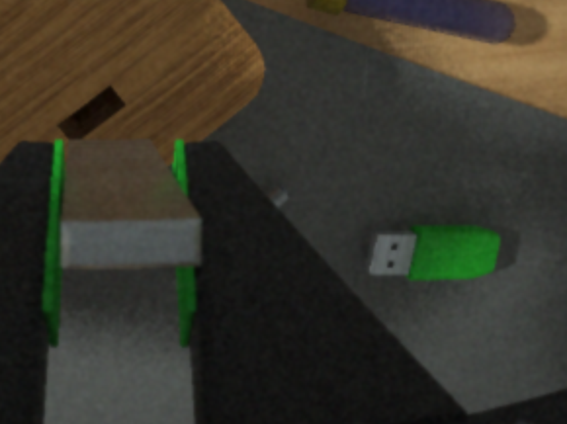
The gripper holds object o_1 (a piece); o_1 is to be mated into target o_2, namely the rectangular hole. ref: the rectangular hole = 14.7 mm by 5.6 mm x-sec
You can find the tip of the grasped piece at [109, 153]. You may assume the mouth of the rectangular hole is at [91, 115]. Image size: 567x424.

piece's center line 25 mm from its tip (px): [116, 182]
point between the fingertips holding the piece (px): [119, 164]
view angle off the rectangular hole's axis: 10°
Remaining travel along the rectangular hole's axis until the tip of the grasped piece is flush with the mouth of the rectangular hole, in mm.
Hard to tell from nearly end-on: roughly 16 to 33 mm. A side view would help.
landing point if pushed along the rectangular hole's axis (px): [111, 125]
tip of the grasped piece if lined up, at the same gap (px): [84, 140]
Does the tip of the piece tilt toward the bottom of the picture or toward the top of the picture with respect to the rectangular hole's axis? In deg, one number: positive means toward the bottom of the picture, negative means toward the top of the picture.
2
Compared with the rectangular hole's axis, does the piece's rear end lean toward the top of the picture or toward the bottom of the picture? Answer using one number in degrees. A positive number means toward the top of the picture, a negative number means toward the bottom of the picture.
2
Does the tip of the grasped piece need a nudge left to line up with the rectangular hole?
yes
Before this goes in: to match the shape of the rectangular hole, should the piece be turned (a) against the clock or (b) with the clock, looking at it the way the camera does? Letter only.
a
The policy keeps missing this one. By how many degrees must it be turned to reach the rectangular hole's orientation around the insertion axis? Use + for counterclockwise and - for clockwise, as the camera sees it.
38°
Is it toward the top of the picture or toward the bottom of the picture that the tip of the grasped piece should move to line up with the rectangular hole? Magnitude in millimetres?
2.3 mm up
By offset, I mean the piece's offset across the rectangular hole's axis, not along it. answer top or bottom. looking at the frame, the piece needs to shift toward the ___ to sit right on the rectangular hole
top
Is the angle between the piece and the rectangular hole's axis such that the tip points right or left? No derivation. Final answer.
left
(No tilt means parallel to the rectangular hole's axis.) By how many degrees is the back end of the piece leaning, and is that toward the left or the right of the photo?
3°, toward the right.
